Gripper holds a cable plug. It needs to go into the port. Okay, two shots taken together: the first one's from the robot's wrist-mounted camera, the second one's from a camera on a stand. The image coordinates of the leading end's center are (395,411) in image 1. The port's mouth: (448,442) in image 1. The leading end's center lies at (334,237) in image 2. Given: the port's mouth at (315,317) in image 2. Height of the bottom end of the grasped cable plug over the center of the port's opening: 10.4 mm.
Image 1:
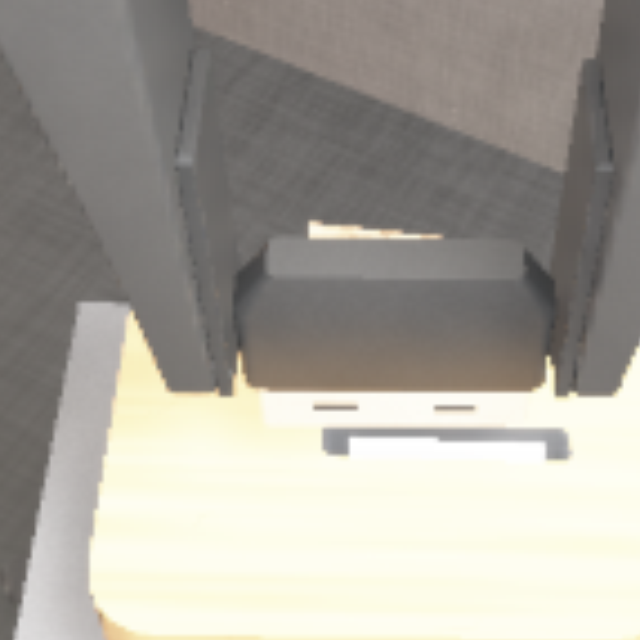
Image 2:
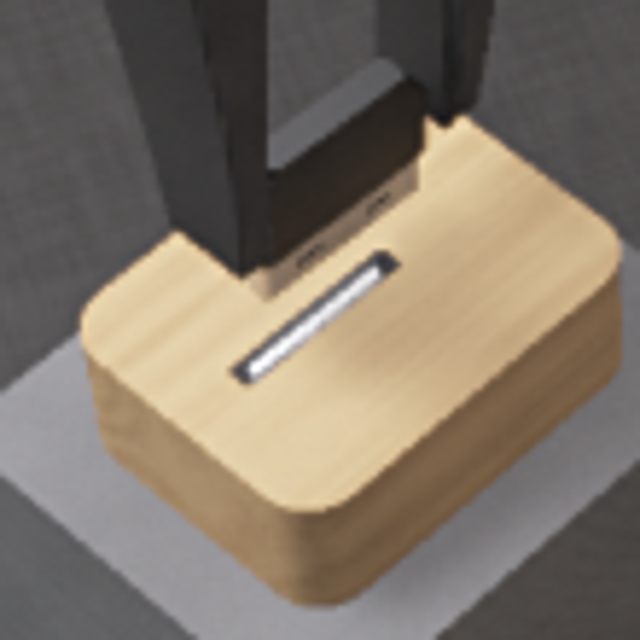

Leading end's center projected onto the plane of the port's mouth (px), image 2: (339,280)
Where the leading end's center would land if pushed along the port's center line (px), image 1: (391,456)
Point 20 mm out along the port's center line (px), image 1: (462,351)
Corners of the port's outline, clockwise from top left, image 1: (322,421), (569,428), (572,462), (321,455)

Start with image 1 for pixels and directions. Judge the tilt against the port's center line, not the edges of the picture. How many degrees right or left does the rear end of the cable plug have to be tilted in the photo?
3° right.

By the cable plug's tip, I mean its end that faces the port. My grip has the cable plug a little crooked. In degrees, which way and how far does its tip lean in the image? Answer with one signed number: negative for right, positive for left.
-3°

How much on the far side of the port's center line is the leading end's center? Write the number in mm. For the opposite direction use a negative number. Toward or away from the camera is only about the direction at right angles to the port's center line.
-3

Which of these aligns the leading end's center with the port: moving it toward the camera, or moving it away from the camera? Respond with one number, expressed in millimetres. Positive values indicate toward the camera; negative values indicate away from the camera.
-3
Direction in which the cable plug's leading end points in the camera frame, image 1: [-0.06, 0.59, 0.81]
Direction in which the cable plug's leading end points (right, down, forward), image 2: [-0.03, 0.69, 0.73]
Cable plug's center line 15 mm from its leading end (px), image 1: (395,336)
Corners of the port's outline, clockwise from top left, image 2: (224,371), (380,245), (404,263), (248,390)
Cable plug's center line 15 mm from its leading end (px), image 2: (331,173)

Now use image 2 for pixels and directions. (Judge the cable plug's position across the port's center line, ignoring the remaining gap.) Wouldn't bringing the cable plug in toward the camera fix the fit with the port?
Yes

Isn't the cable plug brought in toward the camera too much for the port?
No
